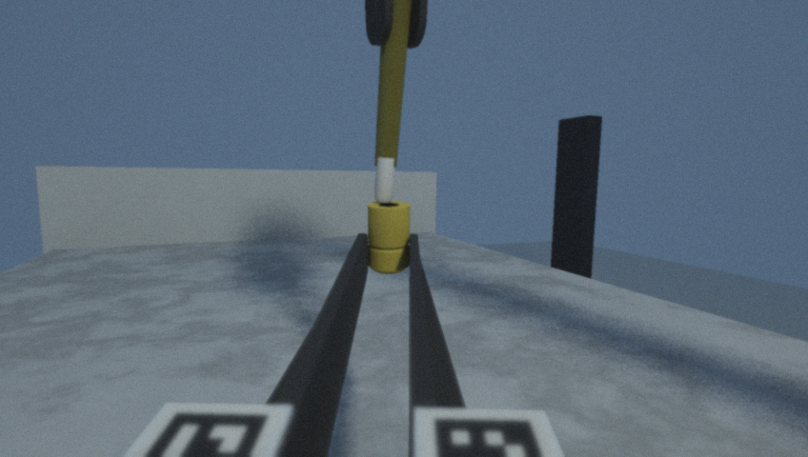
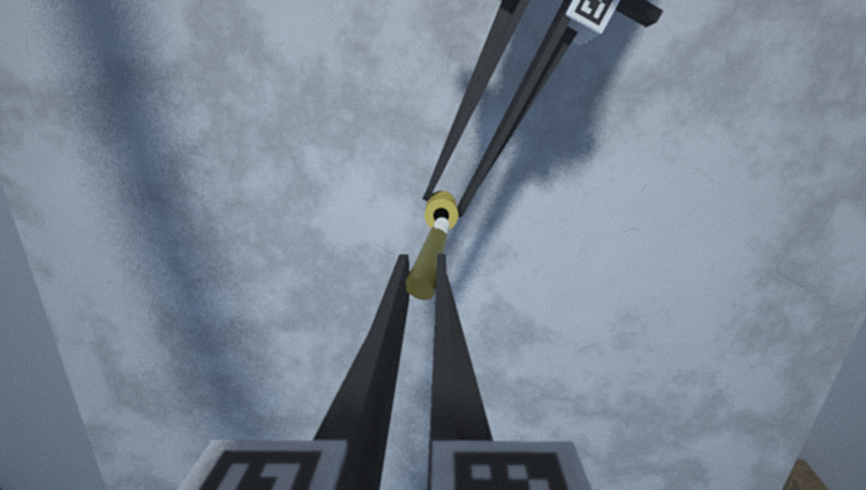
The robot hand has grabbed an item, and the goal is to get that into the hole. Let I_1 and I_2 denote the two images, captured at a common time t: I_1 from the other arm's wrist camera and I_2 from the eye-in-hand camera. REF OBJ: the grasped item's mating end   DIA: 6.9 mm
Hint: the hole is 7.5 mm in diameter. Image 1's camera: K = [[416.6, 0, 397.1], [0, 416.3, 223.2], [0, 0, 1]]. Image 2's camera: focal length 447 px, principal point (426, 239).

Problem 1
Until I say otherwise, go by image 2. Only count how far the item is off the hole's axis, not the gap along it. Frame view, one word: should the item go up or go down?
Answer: up
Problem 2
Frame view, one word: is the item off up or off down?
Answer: down
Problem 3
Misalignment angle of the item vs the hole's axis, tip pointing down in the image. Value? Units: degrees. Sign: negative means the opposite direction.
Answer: -3
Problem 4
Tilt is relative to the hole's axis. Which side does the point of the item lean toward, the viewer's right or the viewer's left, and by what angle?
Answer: The viewer's right, 6°
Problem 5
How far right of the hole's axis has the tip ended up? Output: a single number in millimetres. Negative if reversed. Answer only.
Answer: +1
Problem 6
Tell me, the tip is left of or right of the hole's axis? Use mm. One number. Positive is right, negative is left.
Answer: +1
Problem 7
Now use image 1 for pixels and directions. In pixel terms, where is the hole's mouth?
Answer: (388, 204)
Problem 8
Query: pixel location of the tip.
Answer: (383, 201)
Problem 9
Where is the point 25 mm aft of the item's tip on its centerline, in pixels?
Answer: (388, 131)
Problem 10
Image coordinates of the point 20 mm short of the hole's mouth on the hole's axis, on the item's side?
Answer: (388, 147)
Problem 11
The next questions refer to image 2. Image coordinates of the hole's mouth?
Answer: (441, 215)
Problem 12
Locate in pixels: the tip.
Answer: (442, 224)
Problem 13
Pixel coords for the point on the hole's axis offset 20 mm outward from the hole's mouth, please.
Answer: (441, 226)
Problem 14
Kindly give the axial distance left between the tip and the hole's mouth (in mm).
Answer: 0 mm
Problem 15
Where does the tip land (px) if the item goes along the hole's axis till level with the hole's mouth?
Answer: (442, 223)
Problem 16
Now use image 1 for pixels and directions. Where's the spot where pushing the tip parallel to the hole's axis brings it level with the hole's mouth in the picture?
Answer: (383, 202)
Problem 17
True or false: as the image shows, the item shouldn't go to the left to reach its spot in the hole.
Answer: True
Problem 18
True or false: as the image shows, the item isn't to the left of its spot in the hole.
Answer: False
